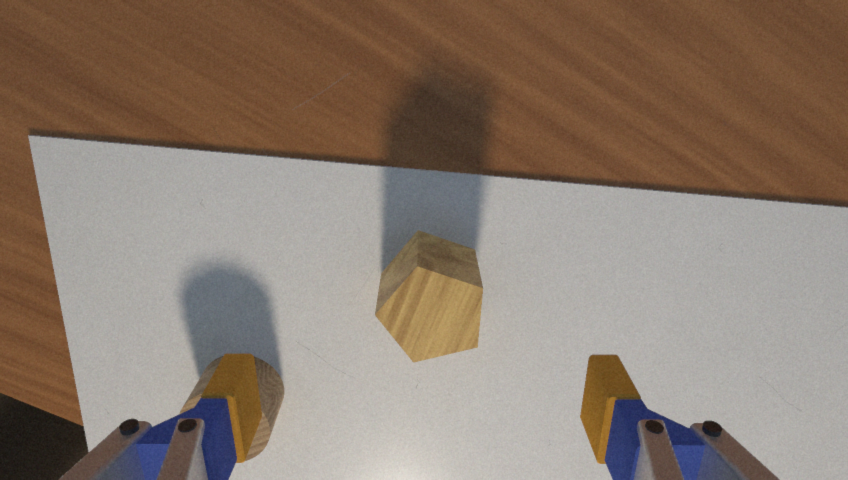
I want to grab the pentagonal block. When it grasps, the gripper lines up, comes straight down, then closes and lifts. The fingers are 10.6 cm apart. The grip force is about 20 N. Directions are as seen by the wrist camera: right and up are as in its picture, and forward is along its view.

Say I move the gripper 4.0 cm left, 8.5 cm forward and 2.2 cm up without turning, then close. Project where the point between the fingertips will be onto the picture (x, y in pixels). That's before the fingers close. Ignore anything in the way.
(339, 293)

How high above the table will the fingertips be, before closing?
1.8 cm

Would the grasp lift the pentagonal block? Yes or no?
No

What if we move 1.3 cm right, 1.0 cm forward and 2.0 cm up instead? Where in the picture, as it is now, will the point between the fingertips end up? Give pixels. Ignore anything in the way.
(458, 321)

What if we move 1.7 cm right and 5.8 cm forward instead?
(460, 351)

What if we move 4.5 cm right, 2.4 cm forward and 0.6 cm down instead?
(543, 385)

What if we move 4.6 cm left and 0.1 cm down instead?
(281, 390)

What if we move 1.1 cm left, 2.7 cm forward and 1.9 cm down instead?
(391, 417)

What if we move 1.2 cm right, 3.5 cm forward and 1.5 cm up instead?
(452, 325)

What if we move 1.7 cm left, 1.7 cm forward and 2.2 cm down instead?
(374, 436)

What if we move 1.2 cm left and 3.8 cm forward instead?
(392, 361)
